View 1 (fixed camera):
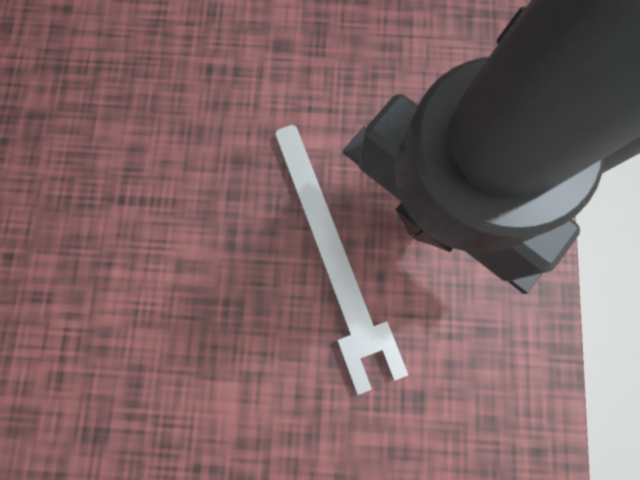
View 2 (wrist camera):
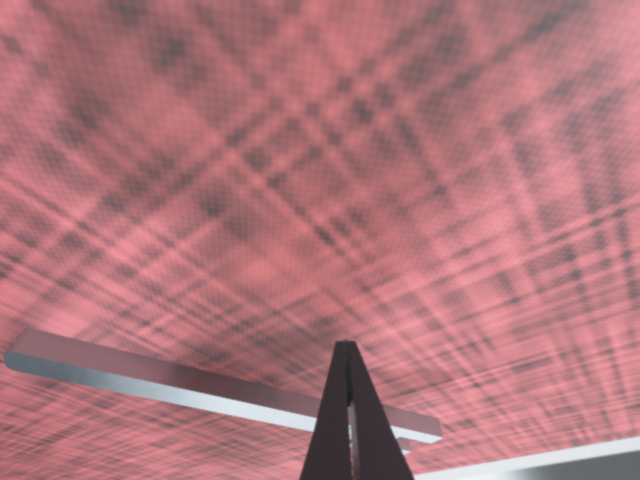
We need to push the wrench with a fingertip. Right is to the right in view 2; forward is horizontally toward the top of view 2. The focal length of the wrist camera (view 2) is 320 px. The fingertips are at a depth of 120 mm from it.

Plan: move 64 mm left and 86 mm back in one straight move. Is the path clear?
No.

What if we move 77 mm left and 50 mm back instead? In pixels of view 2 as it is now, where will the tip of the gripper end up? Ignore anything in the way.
(179, 402)
